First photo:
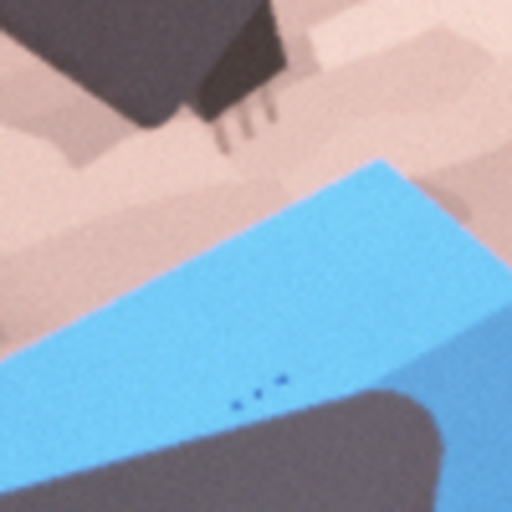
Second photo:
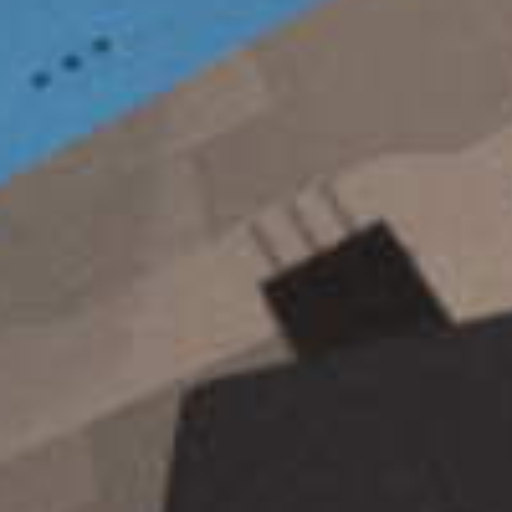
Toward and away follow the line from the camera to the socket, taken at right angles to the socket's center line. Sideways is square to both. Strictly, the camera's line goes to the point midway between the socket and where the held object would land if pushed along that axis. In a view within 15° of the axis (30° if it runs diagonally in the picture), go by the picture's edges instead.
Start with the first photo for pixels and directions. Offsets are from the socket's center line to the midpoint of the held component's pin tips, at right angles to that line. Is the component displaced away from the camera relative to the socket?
Yes
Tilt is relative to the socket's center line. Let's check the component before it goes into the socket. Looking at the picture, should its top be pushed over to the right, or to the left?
Right
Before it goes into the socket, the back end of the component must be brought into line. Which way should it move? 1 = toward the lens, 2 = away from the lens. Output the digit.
2
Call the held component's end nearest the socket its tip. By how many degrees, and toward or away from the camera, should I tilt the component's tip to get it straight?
9.4 degrees, toward the camera.
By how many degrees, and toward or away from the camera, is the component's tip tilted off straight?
9.4 degrees, away from the camera.
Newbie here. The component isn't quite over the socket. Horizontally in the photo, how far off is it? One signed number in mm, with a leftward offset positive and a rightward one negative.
-2.9 mm
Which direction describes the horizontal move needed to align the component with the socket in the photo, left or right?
Left
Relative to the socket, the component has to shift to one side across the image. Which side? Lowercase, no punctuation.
left
